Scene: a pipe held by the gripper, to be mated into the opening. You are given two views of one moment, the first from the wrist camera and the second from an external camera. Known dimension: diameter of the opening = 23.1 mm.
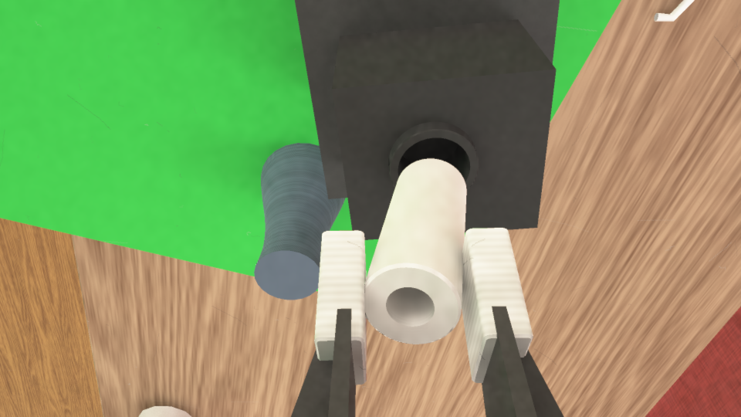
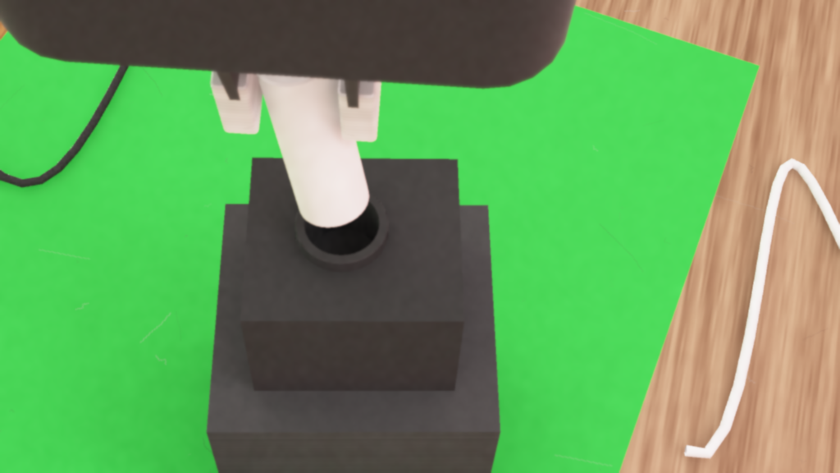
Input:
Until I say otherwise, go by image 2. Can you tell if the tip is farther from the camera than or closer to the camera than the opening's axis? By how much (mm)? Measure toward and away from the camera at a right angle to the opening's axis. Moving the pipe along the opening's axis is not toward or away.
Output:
0.4 mm farther
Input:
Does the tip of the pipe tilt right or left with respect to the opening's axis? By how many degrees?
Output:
9° right
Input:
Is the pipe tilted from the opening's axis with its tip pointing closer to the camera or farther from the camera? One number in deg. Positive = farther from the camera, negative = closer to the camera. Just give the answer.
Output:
-10
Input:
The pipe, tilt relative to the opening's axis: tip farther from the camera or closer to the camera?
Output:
Closer
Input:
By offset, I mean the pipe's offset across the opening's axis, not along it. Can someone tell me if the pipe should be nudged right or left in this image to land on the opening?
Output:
It should be nudged right.
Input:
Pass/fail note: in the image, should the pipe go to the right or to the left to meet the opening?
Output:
To the right
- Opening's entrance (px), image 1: (434, 169)
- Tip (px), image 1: (431, 191)
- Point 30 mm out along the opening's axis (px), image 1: (444, 227)
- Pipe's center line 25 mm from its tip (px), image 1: (423, 232)
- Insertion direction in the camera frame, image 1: [0.00, -0.59, 0.81]
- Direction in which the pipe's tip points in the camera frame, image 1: [0.18, -0.46, 0.87]
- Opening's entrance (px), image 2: (341, 222)
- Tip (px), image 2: (333, 200)
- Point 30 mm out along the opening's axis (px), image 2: (339, 166)
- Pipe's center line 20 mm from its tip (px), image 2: (320, 153)
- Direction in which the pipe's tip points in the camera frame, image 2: [0.13, 0.64, 0.75]
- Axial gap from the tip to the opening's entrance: 12.3 mm
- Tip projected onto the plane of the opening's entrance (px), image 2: (334, 222)
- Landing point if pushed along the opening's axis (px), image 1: (427, 169)
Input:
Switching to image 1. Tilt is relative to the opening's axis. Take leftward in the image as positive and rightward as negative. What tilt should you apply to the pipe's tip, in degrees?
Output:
8°
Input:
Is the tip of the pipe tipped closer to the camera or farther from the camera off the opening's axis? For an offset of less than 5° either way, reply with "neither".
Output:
Farther
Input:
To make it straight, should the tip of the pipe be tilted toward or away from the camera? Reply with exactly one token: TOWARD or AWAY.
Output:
TOWARD
